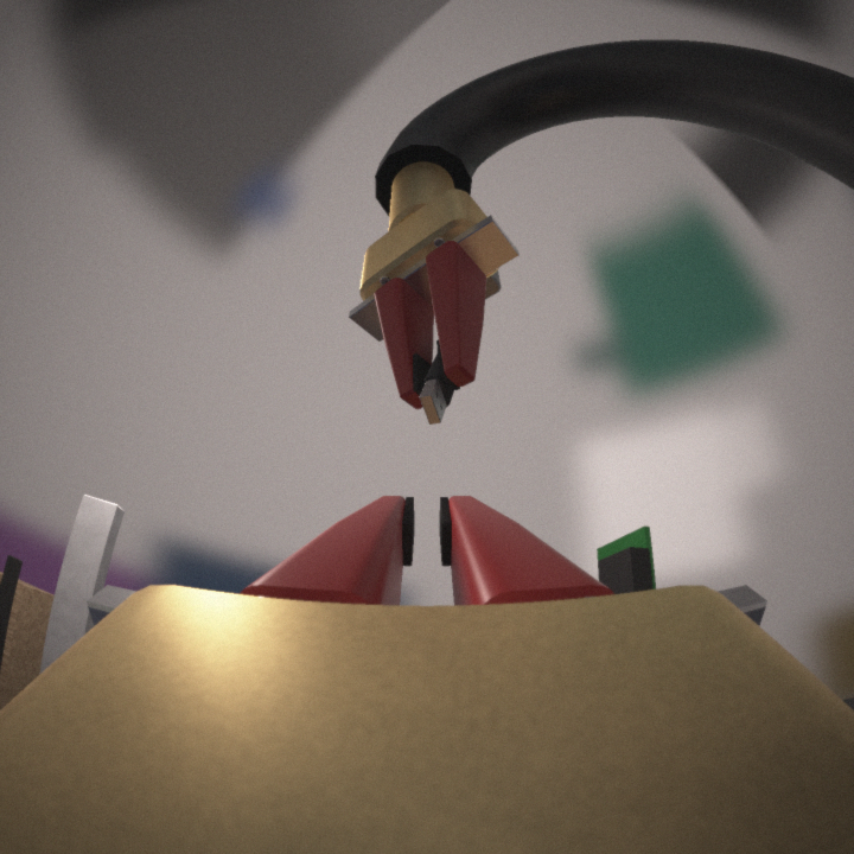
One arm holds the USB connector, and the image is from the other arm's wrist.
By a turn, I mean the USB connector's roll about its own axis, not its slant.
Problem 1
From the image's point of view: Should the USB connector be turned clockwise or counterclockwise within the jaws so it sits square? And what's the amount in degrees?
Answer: Counterclockwise, 18 degrees
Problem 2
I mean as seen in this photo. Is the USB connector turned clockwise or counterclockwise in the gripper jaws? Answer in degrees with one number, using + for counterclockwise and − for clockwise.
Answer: -18
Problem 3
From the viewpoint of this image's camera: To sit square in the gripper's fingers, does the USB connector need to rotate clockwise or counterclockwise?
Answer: Counterclockwise
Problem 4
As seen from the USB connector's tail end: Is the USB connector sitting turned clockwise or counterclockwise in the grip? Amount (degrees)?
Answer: Counterclockwise, 18 degrees
